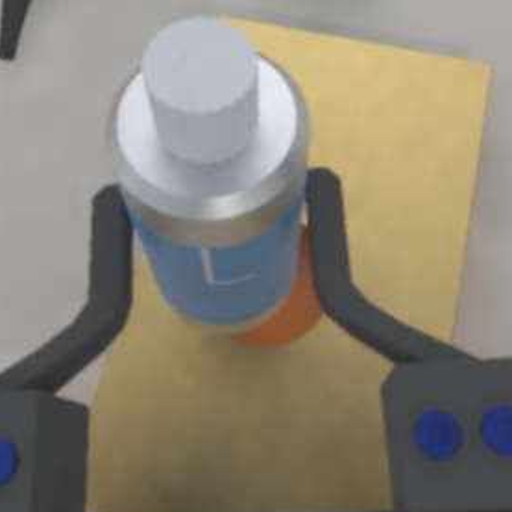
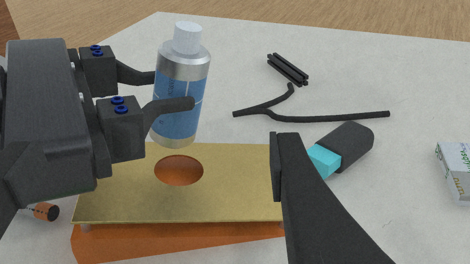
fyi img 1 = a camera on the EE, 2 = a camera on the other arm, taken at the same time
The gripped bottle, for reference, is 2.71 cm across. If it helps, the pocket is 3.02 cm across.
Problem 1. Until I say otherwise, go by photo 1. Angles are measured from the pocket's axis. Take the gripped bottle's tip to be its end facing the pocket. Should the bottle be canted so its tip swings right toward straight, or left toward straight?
Right

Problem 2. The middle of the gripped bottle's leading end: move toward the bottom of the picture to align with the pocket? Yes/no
No

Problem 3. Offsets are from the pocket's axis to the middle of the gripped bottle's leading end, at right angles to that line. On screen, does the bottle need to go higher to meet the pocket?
Yes

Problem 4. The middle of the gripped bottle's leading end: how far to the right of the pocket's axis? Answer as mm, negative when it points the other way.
-6.4

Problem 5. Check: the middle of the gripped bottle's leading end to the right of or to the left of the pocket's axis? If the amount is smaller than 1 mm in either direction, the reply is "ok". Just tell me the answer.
Left

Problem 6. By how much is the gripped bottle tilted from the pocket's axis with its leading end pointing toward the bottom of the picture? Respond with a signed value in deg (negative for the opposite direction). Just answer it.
+5

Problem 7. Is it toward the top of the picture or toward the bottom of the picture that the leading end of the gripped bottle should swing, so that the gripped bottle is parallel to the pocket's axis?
Up

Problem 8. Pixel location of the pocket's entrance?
(265, 277)

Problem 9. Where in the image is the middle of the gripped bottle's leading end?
(226, 267)

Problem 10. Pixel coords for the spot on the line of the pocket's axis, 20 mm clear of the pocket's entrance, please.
(259, 251)

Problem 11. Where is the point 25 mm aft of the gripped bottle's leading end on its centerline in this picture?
(219, 215)

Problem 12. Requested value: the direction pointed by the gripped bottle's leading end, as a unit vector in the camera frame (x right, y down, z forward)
[0.01, 0.49, 0.87]

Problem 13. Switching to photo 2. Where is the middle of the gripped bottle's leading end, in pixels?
(172, 136)

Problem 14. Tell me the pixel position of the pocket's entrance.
(179, 169)

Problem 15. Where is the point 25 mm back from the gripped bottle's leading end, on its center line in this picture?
(177, 100)

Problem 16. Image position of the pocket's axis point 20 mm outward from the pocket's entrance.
(180, 143)

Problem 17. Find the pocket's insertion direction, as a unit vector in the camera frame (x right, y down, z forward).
[-0.12, 0.83, 0.55]

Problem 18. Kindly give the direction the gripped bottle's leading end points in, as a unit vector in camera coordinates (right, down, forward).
[-0.21, 0.80, 0.56]

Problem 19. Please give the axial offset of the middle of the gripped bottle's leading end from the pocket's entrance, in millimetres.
20.9 mm

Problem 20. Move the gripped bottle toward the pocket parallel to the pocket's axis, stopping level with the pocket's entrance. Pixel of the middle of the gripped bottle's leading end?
(171, 163)

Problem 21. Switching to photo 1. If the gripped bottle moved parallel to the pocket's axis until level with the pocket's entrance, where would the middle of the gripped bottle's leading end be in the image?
(236, 293)

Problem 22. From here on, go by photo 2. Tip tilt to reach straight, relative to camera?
2° toward the camera.

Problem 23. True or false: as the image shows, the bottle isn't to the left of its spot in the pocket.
False
